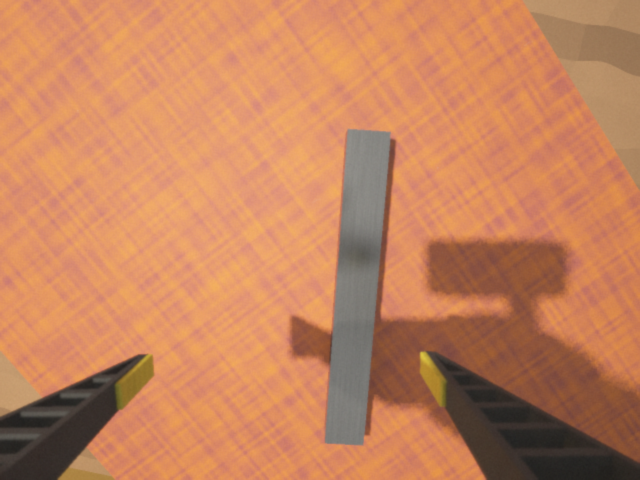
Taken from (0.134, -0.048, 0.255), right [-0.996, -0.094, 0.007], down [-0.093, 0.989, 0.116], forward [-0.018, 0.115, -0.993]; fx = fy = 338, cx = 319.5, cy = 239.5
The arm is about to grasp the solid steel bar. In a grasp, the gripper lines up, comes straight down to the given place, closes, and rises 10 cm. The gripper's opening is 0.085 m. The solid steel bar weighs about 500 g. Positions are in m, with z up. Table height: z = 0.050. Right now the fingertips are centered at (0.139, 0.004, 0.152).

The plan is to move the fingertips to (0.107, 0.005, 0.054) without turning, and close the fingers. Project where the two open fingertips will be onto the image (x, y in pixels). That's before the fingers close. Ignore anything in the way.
(284, 293) and (423, 291)

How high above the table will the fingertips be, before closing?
0.004 m

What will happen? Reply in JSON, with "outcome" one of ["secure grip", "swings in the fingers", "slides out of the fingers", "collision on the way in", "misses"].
{"outcome": "secure grip"}

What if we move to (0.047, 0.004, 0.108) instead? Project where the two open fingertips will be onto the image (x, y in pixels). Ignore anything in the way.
(404, 335) and (591, 333)
